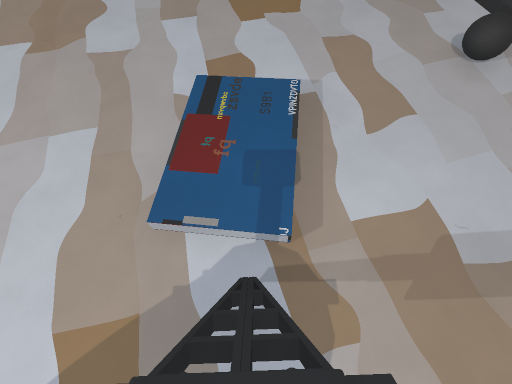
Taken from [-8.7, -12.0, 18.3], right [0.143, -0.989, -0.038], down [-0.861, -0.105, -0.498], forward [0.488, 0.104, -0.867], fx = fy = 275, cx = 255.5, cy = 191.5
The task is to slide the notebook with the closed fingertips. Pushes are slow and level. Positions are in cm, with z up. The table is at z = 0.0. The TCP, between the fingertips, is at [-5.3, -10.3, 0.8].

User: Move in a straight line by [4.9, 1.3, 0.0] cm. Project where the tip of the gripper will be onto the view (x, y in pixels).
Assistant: [241, 209]

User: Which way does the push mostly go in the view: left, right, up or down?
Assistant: up

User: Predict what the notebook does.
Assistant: It slides along with almost no turn.

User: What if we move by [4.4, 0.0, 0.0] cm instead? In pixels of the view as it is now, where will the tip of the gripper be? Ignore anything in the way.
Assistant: [258, 217]

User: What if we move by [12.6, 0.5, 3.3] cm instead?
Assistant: [266, 97]
